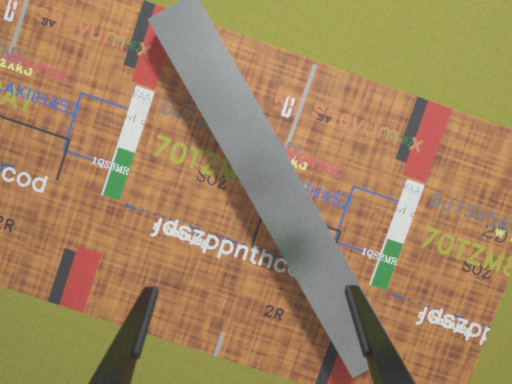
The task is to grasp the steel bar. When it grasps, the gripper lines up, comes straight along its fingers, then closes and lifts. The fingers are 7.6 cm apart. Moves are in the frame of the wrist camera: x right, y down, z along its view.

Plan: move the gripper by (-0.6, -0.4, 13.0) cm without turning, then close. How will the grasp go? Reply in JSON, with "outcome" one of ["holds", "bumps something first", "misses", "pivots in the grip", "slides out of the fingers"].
{"outcome": "bumps something first"}

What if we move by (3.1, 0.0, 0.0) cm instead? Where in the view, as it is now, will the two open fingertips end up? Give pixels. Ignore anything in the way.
(234, 289) and (419, 288)

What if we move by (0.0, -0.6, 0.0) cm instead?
(158, 275) and (344, 274)

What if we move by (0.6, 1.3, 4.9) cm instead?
(195, 287) and (332, 286)

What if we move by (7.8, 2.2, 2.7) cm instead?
(335, 318) and (490, 317)

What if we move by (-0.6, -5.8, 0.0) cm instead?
(143, 147) and (329, 147)

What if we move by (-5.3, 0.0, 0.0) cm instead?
(27, 289) and (214, 288)

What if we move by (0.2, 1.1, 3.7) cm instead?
(183, 290) and (331, 289)

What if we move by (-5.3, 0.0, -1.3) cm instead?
(4, 298) and (210, 297)
